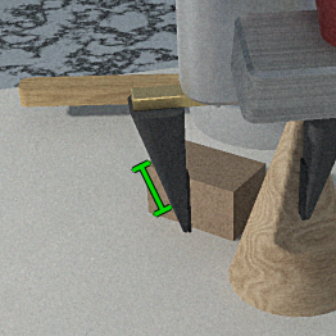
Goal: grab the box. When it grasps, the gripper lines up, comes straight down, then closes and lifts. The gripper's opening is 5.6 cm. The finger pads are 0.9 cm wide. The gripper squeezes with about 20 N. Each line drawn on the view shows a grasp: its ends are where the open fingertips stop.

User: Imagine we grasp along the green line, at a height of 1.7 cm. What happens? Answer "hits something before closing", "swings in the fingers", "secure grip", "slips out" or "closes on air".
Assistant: slips out
